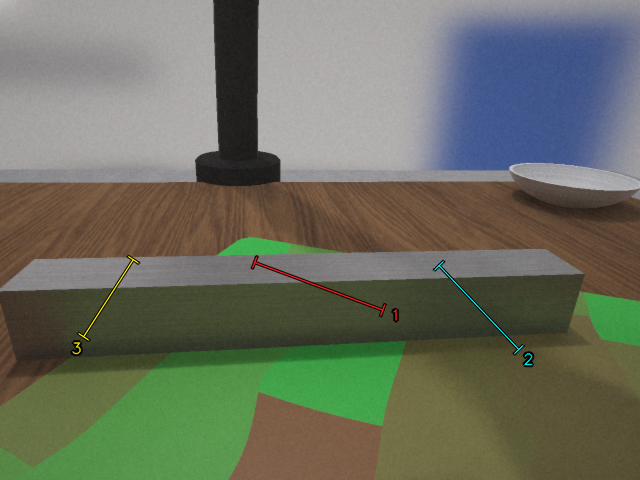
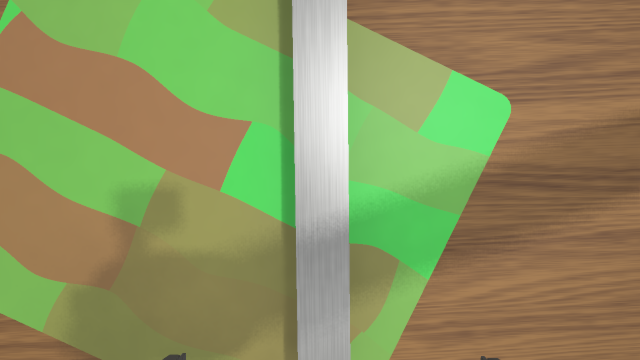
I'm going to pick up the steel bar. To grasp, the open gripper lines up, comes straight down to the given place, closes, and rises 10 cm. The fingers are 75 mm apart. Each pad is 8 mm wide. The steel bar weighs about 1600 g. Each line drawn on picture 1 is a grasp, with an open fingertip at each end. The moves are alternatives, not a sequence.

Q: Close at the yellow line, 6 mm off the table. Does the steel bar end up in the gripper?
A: No.

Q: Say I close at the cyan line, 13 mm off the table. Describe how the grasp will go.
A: It swings in the fingers, since they grip too far from its center of mass.

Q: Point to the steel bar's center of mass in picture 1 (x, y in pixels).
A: (313, 297)
